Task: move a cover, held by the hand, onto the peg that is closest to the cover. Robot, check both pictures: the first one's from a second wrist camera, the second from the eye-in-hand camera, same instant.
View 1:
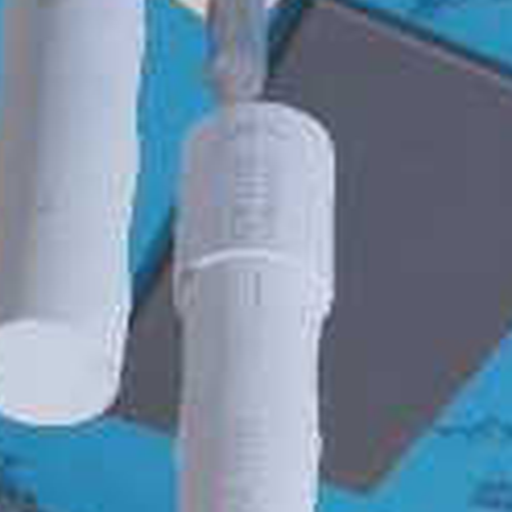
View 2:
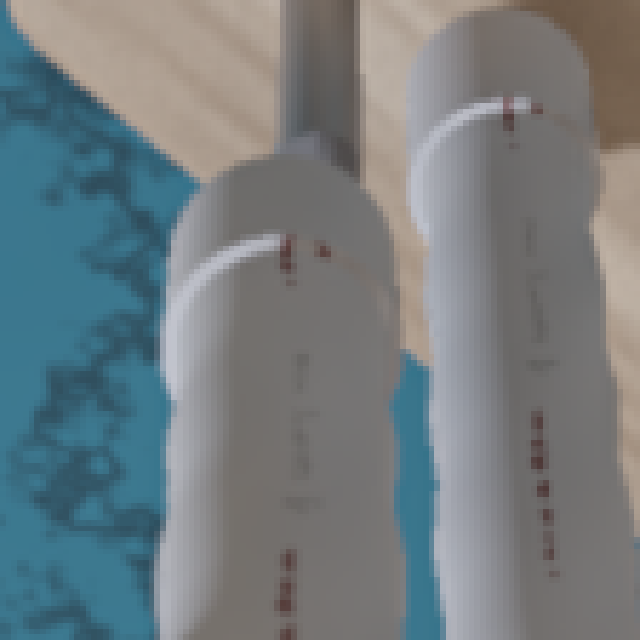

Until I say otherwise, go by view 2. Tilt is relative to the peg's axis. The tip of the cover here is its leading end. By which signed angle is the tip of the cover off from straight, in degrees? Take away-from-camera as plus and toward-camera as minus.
+9.7°

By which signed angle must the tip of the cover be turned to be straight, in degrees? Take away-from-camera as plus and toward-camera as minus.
-9.7°

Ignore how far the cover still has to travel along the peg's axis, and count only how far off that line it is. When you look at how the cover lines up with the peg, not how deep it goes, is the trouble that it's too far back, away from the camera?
Yes

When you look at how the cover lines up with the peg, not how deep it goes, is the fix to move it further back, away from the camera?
No

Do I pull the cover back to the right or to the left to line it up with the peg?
right

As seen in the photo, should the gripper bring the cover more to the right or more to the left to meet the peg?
It should bring it more to the right.

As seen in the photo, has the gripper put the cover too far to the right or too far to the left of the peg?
It has put it too far to the left.
